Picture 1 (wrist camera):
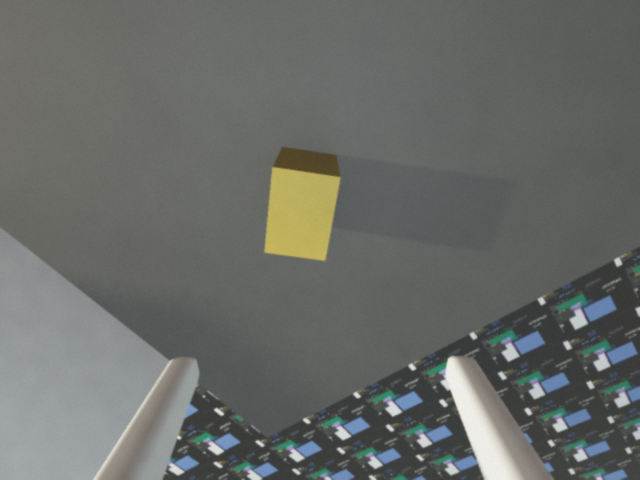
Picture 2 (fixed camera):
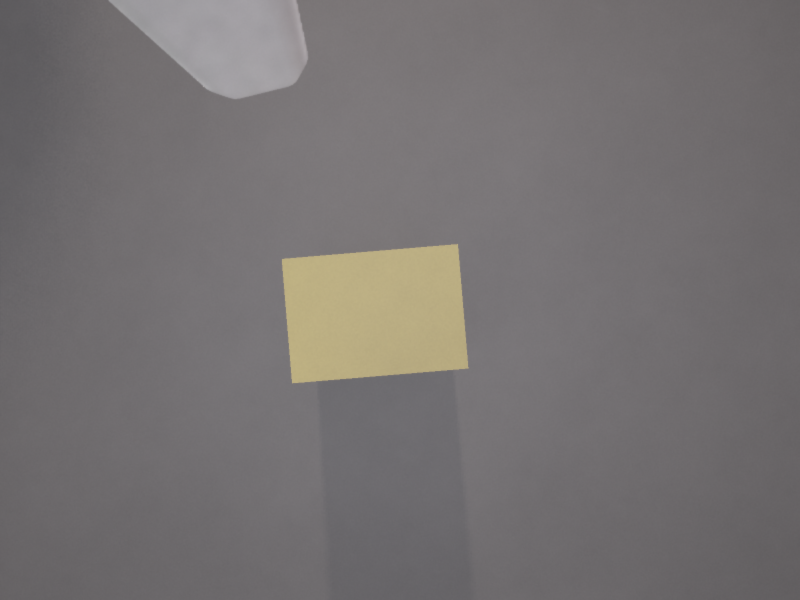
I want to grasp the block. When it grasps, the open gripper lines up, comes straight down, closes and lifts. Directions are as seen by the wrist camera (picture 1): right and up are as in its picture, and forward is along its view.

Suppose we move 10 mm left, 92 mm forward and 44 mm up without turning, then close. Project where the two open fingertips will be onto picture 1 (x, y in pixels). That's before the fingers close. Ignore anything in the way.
(238, 223) and (365, 222)

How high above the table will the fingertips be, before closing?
57 mm

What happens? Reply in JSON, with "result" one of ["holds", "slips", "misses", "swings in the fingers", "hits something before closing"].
{"result": "misses"}

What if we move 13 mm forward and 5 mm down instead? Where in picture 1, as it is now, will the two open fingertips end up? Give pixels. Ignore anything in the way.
(212, 367) and (431, 366)

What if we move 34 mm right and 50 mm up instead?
(323, 183) and (572, 181)

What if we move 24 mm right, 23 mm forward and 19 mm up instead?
(291, 285) and (492, 284)

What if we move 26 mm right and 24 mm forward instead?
(297, 340) and (497, 339)

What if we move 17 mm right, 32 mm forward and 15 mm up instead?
(275, 294) and (463, 293)

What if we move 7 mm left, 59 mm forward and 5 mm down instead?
(229, 330) and (383, 329)

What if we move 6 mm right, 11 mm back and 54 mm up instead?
(206, 159) and (487, 157)

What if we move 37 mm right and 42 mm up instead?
(333, 214) and (582, 212)
